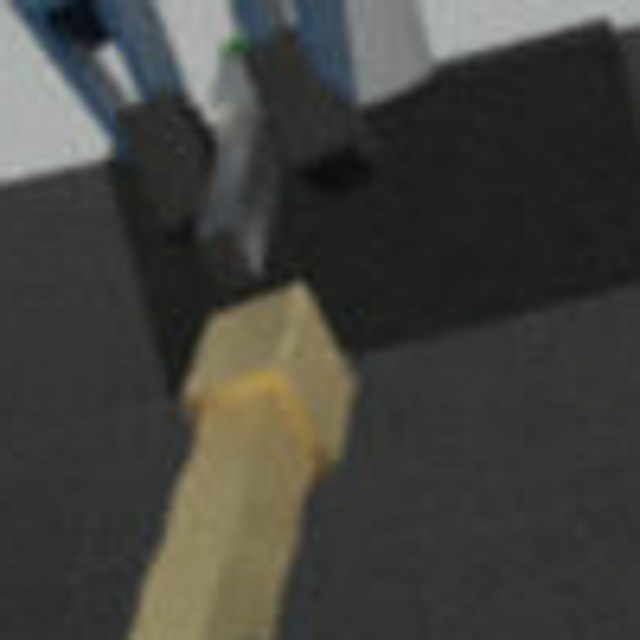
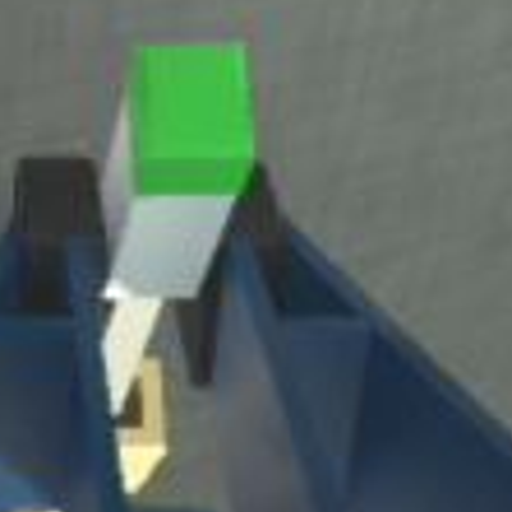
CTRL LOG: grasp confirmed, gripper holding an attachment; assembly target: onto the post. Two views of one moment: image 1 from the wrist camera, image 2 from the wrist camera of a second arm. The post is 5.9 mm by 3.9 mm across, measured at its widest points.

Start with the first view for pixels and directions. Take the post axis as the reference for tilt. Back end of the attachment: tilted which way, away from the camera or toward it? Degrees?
Away from the camera, 3°

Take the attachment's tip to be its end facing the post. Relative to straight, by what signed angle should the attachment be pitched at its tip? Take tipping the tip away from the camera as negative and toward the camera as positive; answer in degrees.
-3°

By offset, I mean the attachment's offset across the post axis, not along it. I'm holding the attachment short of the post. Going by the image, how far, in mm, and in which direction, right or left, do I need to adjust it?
7 mm, left

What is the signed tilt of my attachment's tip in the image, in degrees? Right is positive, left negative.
2°
